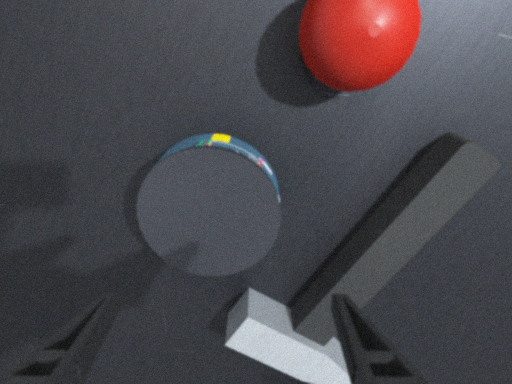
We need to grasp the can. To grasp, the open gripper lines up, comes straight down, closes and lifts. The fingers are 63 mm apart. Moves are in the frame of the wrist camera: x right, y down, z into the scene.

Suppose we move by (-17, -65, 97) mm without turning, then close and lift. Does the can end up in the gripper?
No

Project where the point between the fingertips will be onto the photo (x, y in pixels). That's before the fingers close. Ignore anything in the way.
(210, 136)

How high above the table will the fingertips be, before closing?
19 mm

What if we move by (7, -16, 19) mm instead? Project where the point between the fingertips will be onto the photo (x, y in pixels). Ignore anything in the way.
(251, 239)

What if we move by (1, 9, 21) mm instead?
(234, 306)

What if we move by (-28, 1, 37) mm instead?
(163, 273)

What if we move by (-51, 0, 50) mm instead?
(120, 265)
